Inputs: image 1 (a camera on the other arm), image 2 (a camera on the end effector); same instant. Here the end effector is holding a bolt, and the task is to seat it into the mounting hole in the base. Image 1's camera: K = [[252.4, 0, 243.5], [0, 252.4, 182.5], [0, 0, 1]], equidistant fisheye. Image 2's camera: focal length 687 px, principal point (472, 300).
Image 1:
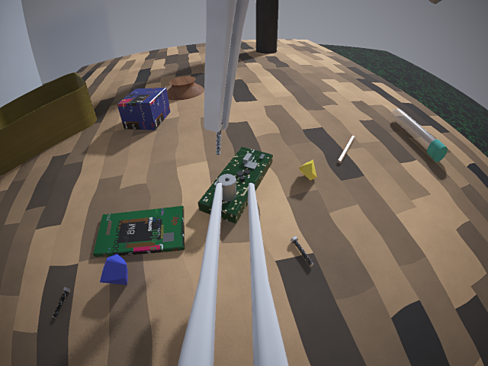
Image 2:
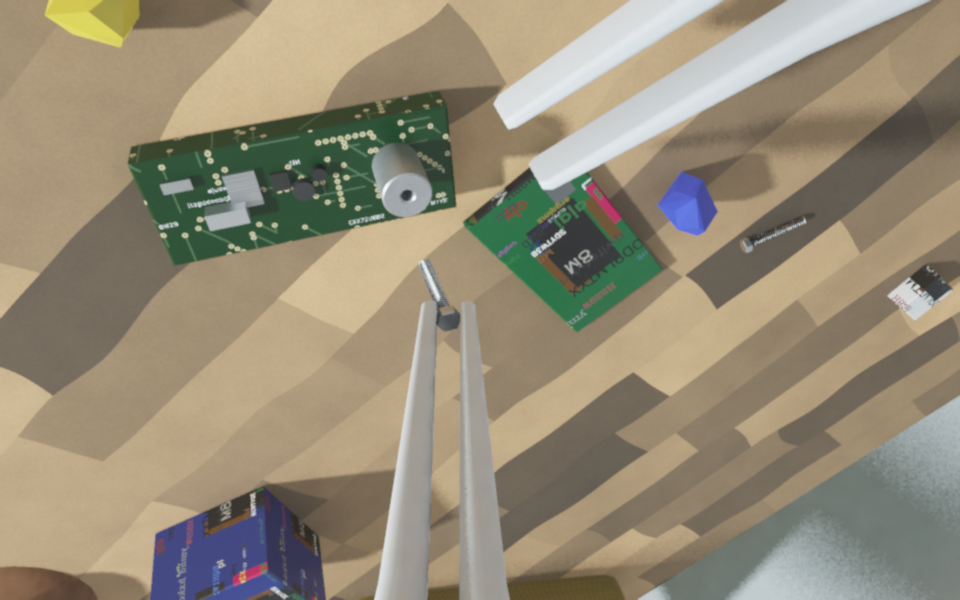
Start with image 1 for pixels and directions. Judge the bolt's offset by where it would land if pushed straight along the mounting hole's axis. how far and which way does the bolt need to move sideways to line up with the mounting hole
5 mm right
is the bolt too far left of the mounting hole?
yes
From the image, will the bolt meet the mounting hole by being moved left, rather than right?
No
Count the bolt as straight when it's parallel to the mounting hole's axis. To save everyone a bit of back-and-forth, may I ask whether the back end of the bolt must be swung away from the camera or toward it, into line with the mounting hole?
Away
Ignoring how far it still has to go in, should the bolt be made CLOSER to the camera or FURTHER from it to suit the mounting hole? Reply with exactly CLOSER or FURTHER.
CLOSER
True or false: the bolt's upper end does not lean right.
false
